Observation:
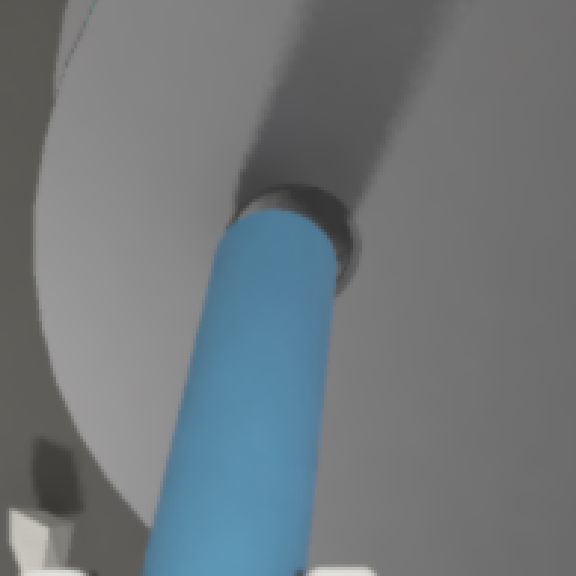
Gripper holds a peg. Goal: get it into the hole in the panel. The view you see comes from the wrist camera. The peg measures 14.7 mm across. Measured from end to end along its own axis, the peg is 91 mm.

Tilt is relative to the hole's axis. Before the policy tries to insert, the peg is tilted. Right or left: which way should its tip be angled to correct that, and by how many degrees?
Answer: Left, 7 degrees
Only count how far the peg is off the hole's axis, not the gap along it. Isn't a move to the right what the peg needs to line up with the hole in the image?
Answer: Yes
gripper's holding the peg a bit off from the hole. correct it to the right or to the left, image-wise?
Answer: to the right
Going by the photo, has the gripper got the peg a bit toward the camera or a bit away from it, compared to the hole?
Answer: A bit toward the camera, 1.8 mm.
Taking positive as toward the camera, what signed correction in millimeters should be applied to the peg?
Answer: -1.8 mm
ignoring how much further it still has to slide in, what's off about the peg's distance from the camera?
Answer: it's too close
